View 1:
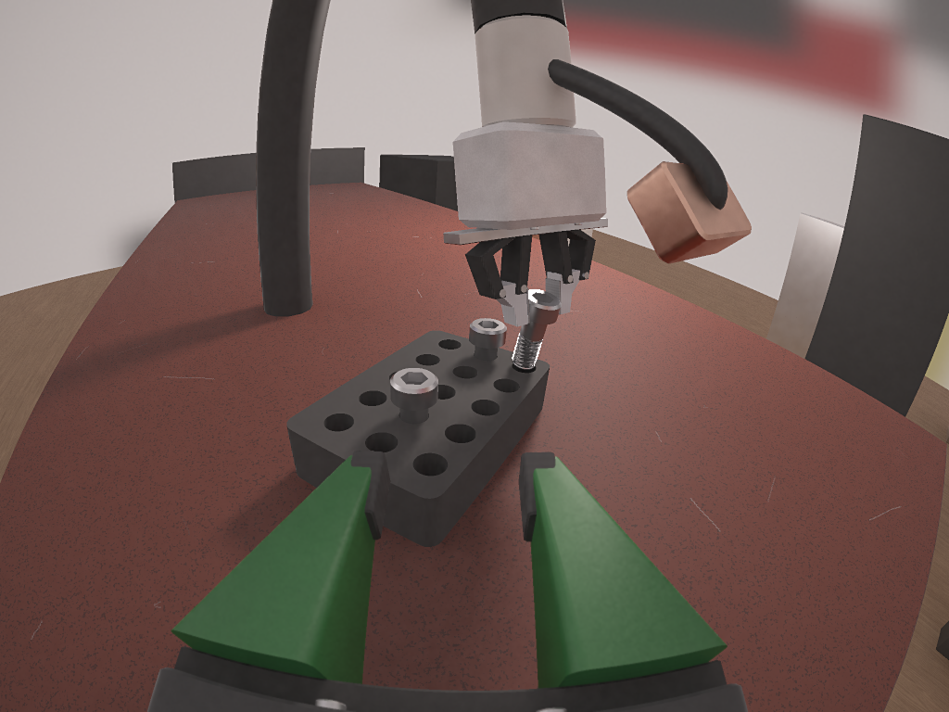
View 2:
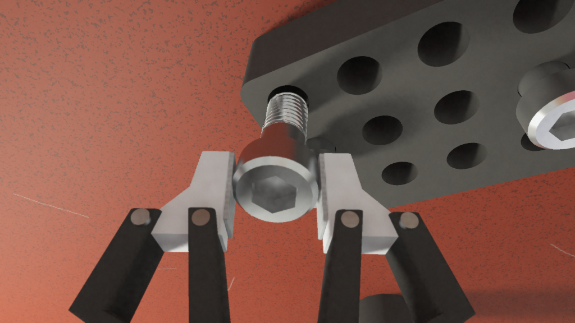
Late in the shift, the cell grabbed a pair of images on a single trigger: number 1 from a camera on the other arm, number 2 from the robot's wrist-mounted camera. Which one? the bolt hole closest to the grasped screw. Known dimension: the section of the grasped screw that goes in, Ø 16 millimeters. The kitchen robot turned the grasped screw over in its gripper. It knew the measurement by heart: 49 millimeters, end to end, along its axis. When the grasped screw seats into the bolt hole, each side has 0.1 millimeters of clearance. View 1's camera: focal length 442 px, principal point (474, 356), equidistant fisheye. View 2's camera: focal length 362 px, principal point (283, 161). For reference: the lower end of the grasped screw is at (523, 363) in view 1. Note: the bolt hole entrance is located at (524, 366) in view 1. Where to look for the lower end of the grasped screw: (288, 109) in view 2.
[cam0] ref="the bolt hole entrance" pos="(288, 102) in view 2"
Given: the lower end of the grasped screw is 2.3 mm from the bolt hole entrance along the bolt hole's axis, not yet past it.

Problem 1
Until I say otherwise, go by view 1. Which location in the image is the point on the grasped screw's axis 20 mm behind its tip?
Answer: (530, 337)
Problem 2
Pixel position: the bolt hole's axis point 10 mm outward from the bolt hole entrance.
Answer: (525, 353)
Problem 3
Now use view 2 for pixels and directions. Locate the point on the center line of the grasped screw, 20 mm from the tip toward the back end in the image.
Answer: (283, 137)
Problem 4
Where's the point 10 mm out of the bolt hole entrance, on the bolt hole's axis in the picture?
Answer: (286, 119)
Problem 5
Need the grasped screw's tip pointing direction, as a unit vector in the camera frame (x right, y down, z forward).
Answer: [0.09, -0.60, 0.79]
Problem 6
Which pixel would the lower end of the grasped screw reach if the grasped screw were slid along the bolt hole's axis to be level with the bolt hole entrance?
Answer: (288, 105)
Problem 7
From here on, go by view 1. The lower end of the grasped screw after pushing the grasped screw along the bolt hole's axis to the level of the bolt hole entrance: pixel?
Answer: (522, 366)
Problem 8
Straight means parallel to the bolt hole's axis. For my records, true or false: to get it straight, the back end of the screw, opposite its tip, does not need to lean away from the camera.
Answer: False
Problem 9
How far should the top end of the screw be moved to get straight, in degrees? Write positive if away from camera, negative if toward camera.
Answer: +6°
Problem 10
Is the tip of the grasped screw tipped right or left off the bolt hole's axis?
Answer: left
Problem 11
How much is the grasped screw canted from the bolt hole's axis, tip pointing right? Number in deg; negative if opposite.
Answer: -8
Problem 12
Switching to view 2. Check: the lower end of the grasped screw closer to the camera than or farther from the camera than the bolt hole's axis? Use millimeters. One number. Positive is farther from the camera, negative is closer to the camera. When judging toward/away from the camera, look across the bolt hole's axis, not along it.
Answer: +1.5
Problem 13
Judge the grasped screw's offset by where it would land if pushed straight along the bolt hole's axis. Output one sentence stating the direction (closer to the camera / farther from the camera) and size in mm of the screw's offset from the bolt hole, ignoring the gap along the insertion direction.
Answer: The screw is 1.5 mm farther from the camera.
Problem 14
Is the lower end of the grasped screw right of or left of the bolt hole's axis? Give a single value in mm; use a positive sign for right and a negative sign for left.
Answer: +0.1
